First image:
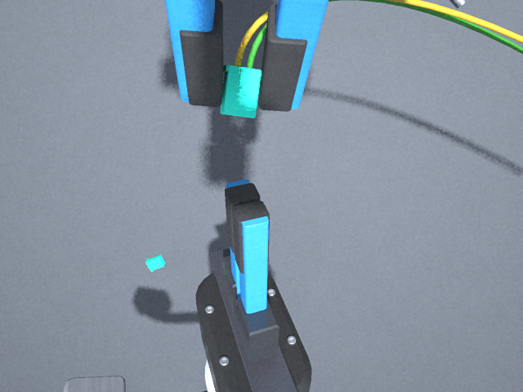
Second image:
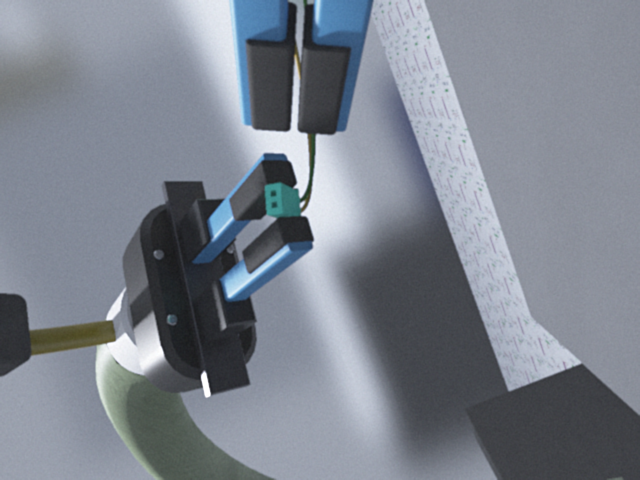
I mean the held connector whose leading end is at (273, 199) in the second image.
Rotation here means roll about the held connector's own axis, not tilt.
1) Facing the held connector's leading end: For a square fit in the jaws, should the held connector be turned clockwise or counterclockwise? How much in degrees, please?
Counterclockwise, 13 degrees

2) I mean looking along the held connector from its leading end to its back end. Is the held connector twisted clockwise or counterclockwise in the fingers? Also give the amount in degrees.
Clockwise, 13 degrees

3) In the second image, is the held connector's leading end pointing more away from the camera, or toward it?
Toward
